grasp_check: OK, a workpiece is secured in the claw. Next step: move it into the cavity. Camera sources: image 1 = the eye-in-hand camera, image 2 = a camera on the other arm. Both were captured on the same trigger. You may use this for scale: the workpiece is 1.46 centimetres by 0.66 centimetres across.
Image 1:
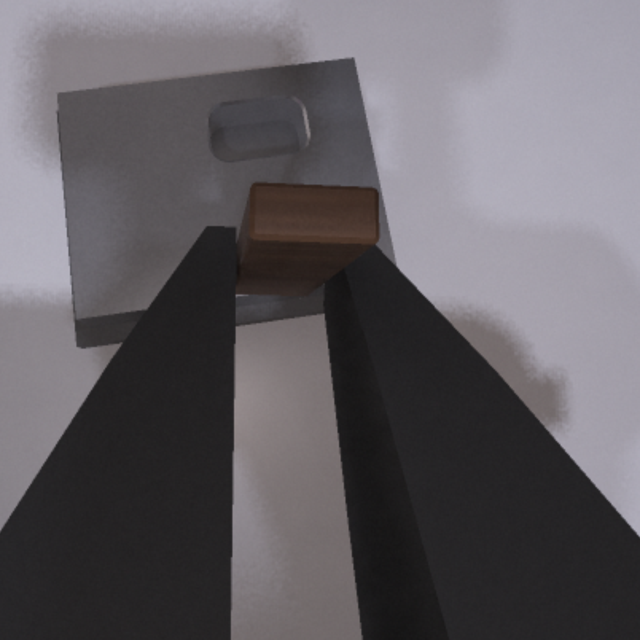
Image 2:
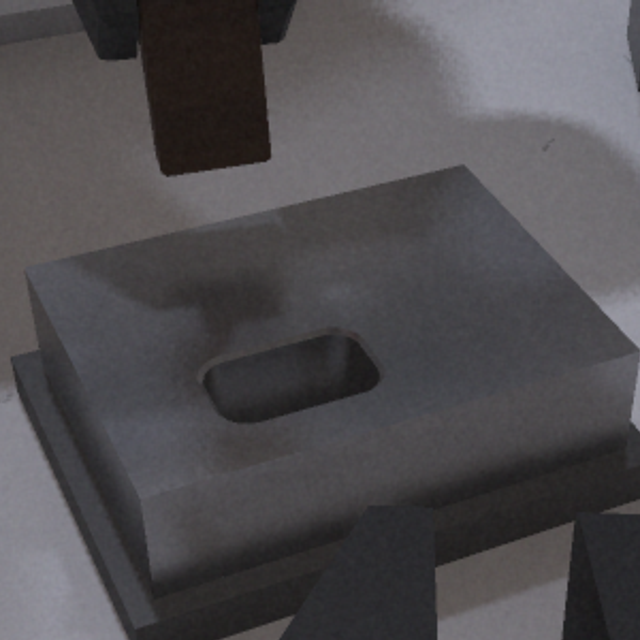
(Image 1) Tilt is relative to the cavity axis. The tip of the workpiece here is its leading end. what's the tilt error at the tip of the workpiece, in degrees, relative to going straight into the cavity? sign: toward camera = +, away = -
-2°
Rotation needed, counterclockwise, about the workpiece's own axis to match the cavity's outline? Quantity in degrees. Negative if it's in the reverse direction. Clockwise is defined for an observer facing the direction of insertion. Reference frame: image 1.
10
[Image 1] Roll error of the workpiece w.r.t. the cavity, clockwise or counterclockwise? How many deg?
10° clockwise
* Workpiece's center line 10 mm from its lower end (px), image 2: [205, 89]
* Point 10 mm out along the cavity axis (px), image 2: [288, 306]
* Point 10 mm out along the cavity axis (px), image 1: [260, 108]
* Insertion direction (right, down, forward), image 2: [-0.03, 0.73, 0.68]
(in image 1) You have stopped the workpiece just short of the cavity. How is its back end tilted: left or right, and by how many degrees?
Right, 2°
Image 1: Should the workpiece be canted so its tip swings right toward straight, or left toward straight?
Right
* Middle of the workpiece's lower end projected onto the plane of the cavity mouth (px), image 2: [219, 226]
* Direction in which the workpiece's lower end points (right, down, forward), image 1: [-0.06, 0.22, 0.97]
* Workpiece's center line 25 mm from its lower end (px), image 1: [286, 255]
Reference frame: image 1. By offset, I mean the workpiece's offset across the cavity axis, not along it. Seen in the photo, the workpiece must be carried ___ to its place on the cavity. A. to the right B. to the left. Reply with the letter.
B
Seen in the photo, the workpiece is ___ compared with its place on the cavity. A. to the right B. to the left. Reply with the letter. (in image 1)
A
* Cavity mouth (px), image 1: [257, 128]
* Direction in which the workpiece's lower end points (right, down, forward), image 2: [0.01, 0.75, 0.66]
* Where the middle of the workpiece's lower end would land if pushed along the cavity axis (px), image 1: [267, 286]
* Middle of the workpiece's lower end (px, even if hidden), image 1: [270, 278]
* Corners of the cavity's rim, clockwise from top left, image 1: [206, 106], [300, 95], [310, 149], [213, 161]
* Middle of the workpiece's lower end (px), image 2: [213, 159]
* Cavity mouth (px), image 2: [291, 373]
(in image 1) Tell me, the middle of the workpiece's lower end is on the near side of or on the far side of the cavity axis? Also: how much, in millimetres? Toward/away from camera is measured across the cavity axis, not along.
33.1 mm to the near side
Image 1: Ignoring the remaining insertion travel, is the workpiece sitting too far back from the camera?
No.
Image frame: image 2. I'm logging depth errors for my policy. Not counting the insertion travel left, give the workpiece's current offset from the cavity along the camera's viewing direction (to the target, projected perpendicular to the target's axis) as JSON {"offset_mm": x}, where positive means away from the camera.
{"offset_mm": 33.1}
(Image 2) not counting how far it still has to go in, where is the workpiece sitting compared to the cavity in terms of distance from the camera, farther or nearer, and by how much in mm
farther, 33.1 mm
